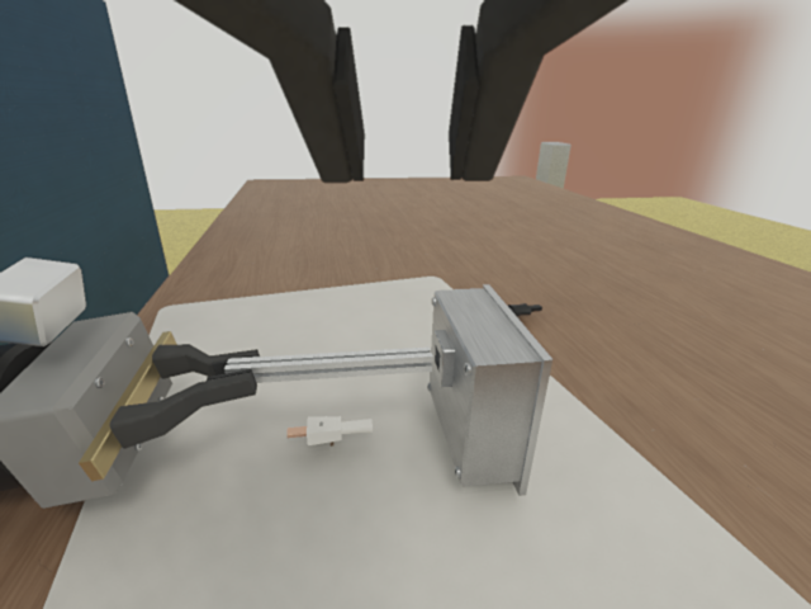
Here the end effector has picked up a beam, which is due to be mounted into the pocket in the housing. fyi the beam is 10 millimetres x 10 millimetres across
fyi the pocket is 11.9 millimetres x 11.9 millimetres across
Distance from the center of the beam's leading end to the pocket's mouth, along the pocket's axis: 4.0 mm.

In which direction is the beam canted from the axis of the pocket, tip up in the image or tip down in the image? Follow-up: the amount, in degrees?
0 deg
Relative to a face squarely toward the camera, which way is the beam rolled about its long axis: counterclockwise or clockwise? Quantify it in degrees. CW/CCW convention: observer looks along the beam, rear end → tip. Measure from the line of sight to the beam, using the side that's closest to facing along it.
Hard to tell from this view: probably between 56 deg clockwise and 22 deg clockwise. I'd look again from closer, or from another side.
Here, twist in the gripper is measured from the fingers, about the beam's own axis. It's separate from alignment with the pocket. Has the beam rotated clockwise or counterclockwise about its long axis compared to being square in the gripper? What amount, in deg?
Can't tell exactly from this view: probably between 20 deg clockwise and 14 deg counterclockwise. I'd look again from closer, or from another side.
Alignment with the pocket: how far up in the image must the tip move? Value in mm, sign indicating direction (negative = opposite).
0.2
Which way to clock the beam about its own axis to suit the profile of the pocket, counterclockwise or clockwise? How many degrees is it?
Unclear from this view: somewhere between 28 deg clockwise and 6 deg counterclockwise. I'd look again from closer, or from another side.
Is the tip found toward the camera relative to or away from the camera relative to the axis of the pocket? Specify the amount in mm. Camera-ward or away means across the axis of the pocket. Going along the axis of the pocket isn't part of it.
Unclear from this view: somewhere between 9.0 mm toward and 6.0 mm away. A closer look or another angle would help.
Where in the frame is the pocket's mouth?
x=437, y=358
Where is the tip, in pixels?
x=430, y=359
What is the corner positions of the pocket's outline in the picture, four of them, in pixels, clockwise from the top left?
x=435, y=343, x=440, y=354, x=439, y=372, x=434, y=361
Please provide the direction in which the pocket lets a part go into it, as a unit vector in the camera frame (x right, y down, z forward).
[0.99, -0.05, 0.14]
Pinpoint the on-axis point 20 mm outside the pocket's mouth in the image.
x=402, y=360
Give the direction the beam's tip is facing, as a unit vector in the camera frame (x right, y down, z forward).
[0.99, -0.04, 0.14]
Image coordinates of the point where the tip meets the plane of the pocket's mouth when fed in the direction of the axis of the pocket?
x=437, y=358
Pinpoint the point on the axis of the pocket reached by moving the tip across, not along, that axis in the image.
x=430, y=358
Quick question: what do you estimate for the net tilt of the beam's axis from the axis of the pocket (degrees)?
0
